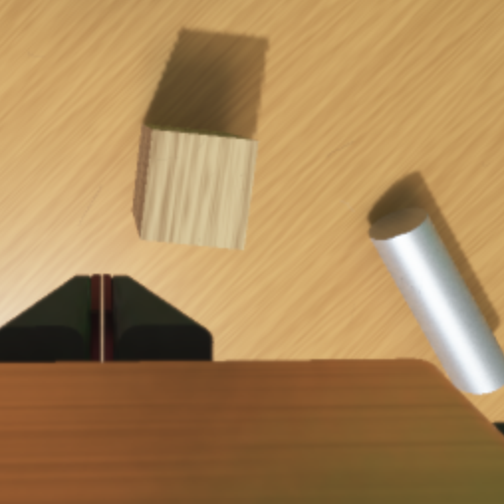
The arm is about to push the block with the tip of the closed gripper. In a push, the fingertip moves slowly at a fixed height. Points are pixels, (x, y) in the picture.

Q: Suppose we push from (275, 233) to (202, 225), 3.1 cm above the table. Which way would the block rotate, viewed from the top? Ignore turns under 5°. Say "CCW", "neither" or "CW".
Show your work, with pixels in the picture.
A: In the picture, it goes mostly left.
The center of mass is at (187, 180).
The push's line passes below the center of mass.
Pushing left, below the center of mass, turns it clockwise.
Answer: CW
